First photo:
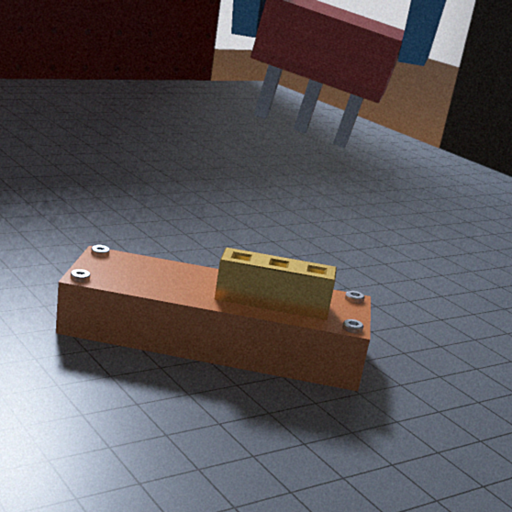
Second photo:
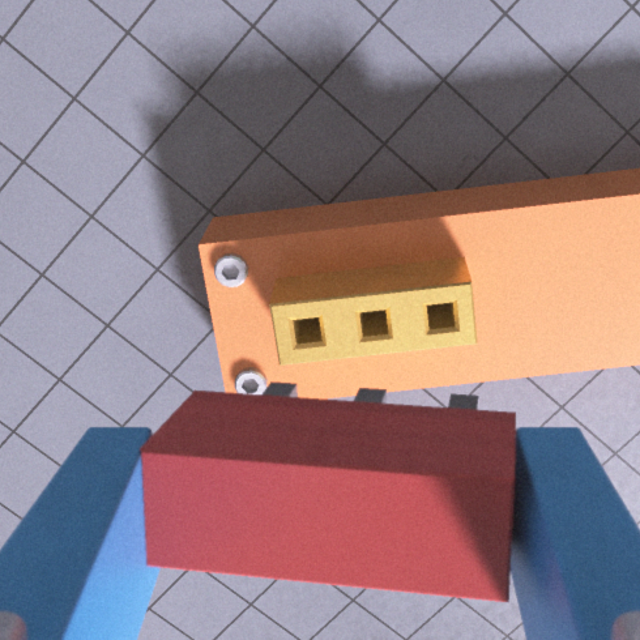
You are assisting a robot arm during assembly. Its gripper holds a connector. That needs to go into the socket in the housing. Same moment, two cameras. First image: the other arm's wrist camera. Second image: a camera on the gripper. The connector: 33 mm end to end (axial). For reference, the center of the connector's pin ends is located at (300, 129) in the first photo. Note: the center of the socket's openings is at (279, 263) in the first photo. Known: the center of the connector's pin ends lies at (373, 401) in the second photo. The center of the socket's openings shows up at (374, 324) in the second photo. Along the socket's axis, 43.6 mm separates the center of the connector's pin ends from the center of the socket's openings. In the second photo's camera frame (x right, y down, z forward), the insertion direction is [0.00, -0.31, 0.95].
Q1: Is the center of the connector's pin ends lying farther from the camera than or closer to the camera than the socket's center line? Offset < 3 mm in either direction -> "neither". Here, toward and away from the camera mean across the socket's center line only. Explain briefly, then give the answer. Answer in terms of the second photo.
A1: The second photo: leading end at (373, 401), socket at (374, 324)
The first photo: leading end at (300, 129), socket at (279, 263)
Let g be the gap along the axis, d the offset away from the second photo's camera, and s the offset to the right in the second photo
s ≈ -0.4 mm
In the second photo it looks 10.0 mm out along the axis: 0.39 g + 0.92 d = 10.0
In the first photo it looks 38.2 mm out along the axis: 0.94 g + 0.35 d + 0.05 s = 38.2
Solving: g = 43.5 mm, d = -7.6 mm
Answer: Closer

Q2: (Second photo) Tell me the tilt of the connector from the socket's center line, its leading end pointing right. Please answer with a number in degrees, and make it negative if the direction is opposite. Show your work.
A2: Leading end at (373, 401)
30 mm back along its center line: (327, 510)
If it were straight, that would be at (375, 539)
The difference has a component of 47.3 px left
At about 9.86 px/mm, that's 47.3 / 9.86 = 4.8 mm
Its back end leans asin(4.8 / 30) = 9° that way, so its leading end points right
Answer: 9

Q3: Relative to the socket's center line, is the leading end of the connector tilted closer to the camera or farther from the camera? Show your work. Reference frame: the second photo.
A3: Leading end at (373, 401)
30 mm back along its center line: (327, 510)
If it were straight, that would be at (375, 539)
The difference has a component of 26.4 px closer to the camera
At about 8.46 px/mm, that's 26.4 / 8.46 = 3.1 mm
Its back end leans asin(3.1 / 30) = 6° that way, so its leading end points farther from the camera
Answer: Farther

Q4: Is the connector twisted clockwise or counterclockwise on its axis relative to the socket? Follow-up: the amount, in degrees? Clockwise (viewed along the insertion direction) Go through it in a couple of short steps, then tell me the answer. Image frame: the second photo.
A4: Across its leading end, its midline runs from (271, 394) to (478, 408)
Matched to the socket, that would run from (272, 405) to (478, 396)
So it's rolled about 7° clockwise
Answer: 7 degrees clockwise
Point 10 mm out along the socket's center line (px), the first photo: (284, 233)
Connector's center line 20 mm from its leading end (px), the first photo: (322, 61)
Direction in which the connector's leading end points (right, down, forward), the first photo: [-0.24, 0.79, 0.57]
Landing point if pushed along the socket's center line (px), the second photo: (371, 285)
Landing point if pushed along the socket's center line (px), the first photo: (275, 271)

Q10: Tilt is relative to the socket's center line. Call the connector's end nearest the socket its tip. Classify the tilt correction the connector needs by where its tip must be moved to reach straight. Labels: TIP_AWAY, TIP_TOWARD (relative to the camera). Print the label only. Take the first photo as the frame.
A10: TIP_TOWARD

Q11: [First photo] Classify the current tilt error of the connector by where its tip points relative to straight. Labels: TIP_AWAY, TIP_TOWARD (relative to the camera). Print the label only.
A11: TIP_AWAY
